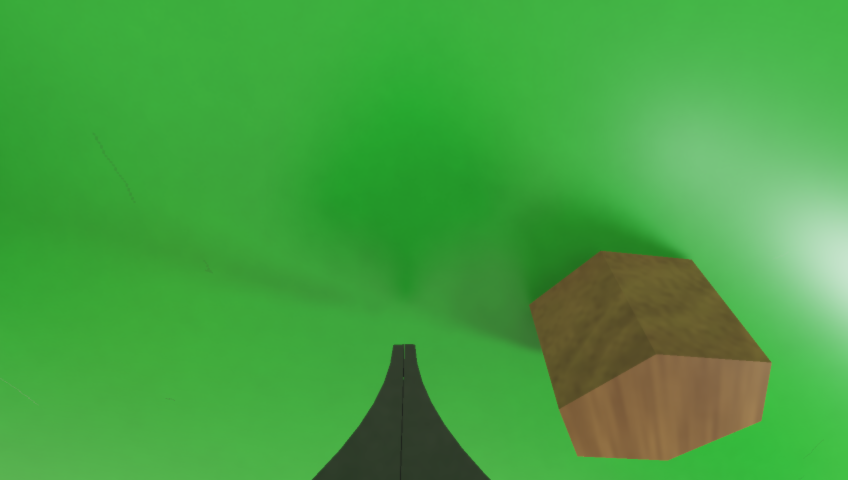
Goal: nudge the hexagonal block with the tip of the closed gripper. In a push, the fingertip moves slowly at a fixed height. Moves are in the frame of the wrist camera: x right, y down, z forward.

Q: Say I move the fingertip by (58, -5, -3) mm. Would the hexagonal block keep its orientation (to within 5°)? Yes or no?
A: No

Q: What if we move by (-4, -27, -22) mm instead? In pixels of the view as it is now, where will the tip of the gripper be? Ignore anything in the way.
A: (382, 254)
